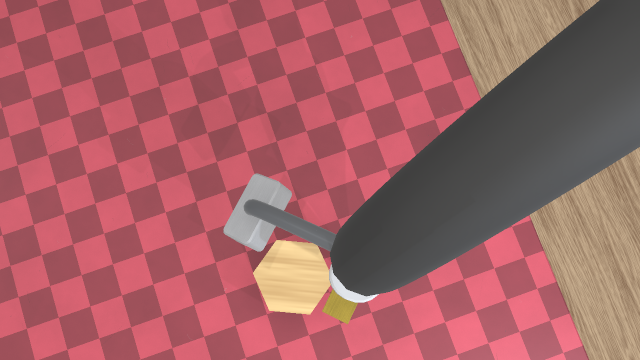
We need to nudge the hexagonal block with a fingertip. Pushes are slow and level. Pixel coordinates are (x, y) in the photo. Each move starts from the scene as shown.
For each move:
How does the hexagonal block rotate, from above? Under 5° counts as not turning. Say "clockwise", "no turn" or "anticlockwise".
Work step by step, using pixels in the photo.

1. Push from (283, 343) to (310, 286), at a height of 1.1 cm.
Center of mass: (294, 277)
Looking along the push, its line passes 1.8 cm right of the center of mass.
Pushing on the right turns it counterclockwise.
Answer: anticlockwise

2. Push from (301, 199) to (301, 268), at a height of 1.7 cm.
Center of mass: (294, 277)
Looking along the push, its line passes 0.6 cm left of the center of mass.
Pushing on the left turns it clockwise.
Answer: clockwise

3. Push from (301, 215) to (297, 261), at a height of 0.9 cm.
Center of mass: (294, 277)
Looking along the push, its line passes 0.1 cm left of the center of mass.
That leaves almost no lever to turn it.
Answer: no turn

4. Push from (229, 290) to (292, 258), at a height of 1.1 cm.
Center of mass: (294, 277)
Looking along the push, its line passes 1.8 cm left of the center of mass.
Pushing on the left turns it clockwise.
Answer: clockwise

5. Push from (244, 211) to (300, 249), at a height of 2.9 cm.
Center of mass: (294, 277)
Looking along the push, its line passes 2.5 cm left of the center of mass.
Pushing on the left turns it clockwise.
Answer: clockwise

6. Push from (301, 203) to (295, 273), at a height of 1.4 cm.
Center of mass: (294, 277)
The line of the push goes through the center of mass.
That leaves almost no lever to turn it.
Answer: no turn
